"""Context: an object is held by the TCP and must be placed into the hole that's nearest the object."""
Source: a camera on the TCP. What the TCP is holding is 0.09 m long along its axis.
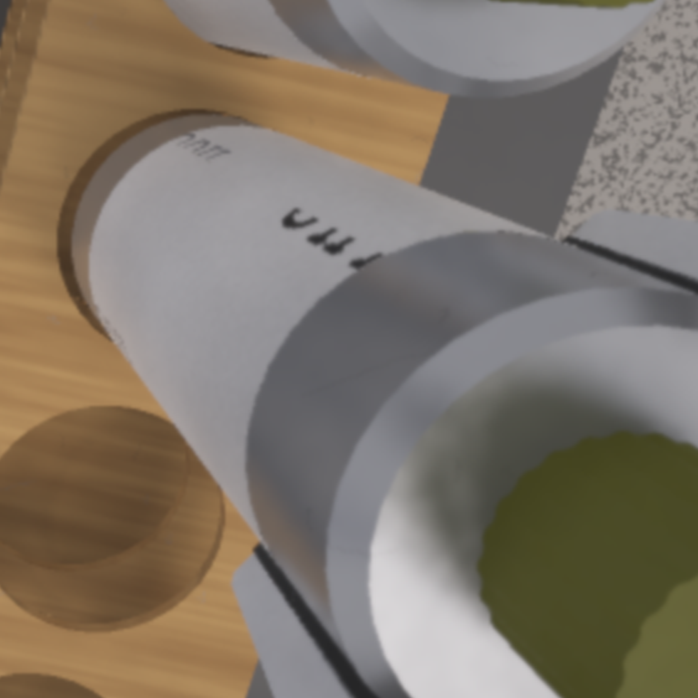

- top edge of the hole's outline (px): (194, 109)
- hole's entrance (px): (186, 237)
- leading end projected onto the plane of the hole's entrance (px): (189, 232)

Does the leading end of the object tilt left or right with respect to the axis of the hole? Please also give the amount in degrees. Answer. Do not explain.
0 degrees
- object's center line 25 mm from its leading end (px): (269, 294)
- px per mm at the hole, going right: 6.5
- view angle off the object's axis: 26 degrees
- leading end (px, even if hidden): (194, 236)

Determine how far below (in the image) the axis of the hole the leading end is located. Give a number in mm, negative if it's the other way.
-0.8

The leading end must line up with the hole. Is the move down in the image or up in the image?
down
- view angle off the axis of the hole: 26 degrees
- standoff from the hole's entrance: 2.3 mm

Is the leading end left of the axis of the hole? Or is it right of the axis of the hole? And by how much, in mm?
0.3 mm right

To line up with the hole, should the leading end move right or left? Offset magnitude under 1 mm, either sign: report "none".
none
